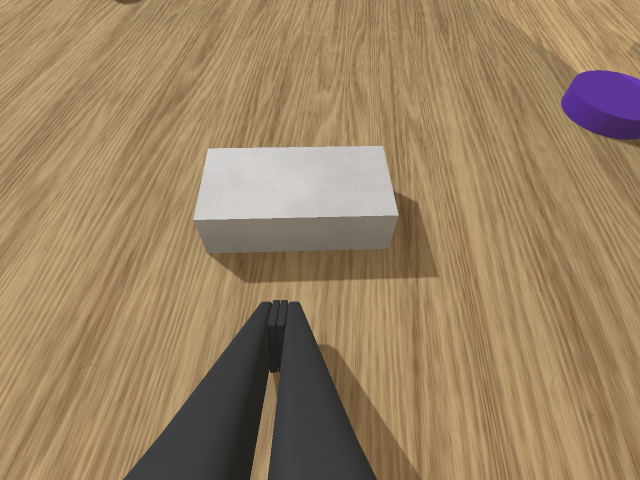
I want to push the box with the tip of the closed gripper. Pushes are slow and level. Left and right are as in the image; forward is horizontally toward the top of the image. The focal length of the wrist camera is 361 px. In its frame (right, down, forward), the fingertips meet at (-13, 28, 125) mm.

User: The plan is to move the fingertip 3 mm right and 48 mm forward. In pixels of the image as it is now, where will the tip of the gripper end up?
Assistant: (295, 215)

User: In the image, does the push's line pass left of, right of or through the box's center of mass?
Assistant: Through it

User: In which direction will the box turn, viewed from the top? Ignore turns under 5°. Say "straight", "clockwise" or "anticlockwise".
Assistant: straight

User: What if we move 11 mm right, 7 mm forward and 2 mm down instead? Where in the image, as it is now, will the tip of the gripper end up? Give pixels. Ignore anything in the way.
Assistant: (313, 305)

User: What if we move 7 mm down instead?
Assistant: (282, 329)

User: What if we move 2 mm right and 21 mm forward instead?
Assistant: (289, 269)
